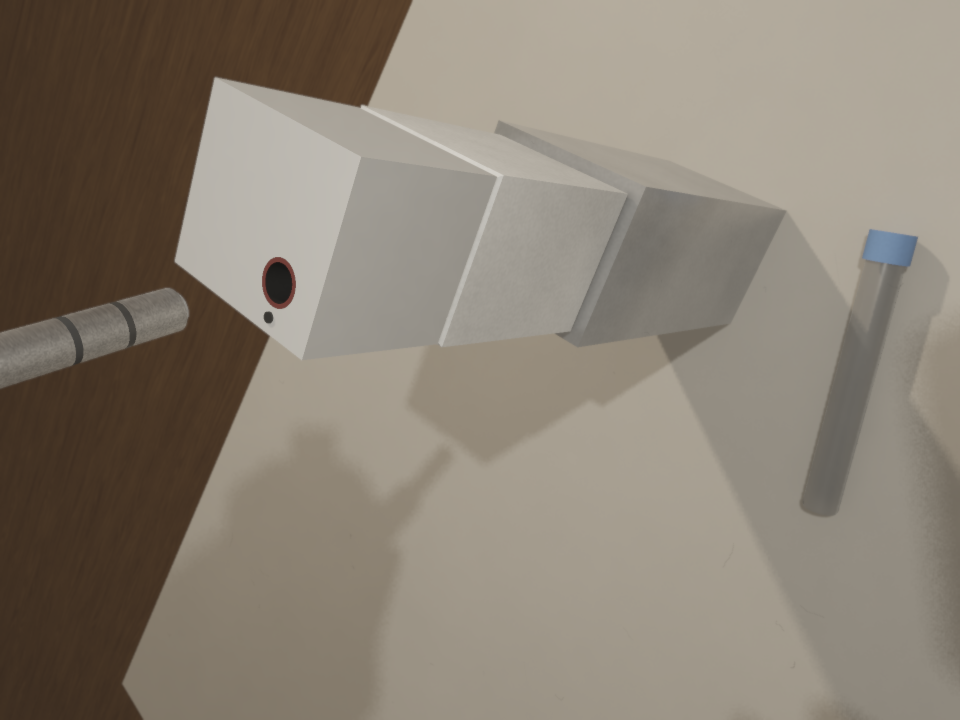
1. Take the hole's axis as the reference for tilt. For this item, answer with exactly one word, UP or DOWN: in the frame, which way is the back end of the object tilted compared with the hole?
DOWN
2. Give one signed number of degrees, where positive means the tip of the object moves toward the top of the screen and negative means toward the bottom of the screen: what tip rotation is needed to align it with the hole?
-12
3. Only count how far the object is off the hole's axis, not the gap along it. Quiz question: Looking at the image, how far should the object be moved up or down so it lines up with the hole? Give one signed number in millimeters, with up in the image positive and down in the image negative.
+3.2 mm
